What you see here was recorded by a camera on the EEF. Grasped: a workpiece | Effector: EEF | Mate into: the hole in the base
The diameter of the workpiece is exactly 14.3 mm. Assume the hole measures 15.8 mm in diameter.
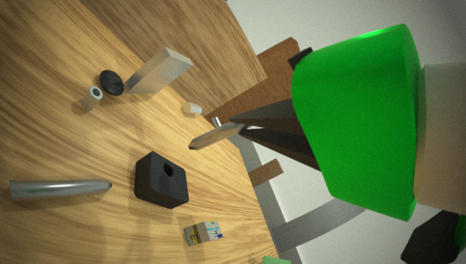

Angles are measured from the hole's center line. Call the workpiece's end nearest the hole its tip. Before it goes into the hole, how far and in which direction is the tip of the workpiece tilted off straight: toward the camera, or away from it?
6° toward the camera
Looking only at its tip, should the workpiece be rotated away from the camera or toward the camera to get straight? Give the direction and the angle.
Away from the camera, 6°
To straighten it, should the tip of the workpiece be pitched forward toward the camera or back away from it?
The tip should be pitched back away from the camera.
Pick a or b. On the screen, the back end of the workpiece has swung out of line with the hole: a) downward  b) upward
a
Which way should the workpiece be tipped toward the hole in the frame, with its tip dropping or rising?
dropping
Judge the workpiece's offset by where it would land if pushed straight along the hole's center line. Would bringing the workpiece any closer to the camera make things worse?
No
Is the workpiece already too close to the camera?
No
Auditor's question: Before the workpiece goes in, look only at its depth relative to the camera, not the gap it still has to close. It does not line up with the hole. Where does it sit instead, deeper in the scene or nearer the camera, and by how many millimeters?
Deeper in the scene, 8 mm
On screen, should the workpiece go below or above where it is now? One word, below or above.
below
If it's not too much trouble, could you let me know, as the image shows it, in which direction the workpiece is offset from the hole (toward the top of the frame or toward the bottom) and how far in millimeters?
Toward the top of the frame, 10 mm
